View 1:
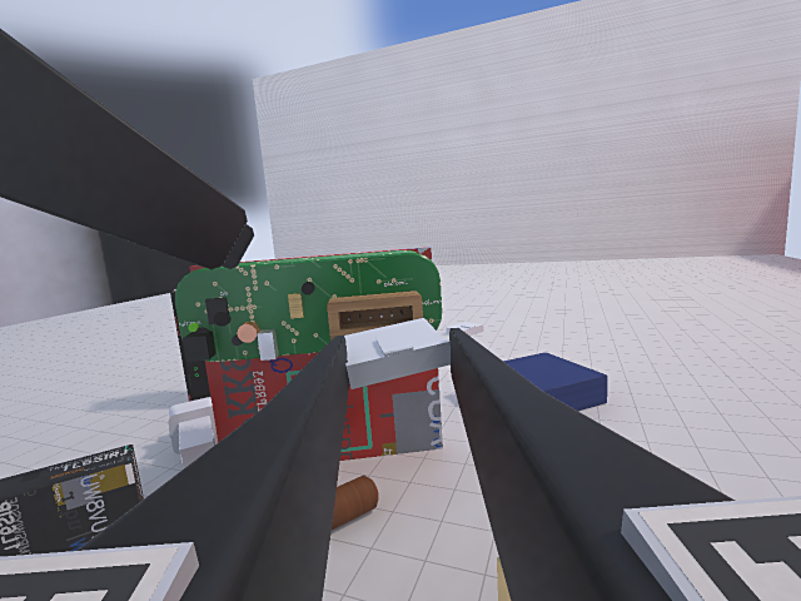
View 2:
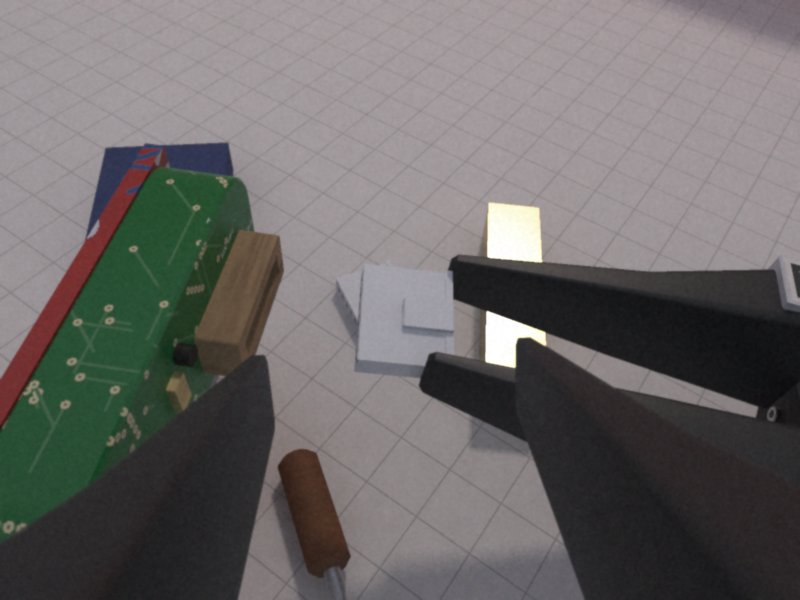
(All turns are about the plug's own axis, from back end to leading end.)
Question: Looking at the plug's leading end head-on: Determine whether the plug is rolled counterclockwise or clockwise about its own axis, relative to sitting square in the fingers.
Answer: clockwise
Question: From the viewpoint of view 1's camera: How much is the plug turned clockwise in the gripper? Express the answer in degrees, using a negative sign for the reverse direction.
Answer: -5
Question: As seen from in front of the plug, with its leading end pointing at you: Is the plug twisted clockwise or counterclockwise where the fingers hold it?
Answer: clockwise
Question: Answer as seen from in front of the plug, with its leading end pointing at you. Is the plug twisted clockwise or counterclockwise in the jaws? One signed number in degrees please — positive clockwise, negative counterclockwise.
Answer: 5
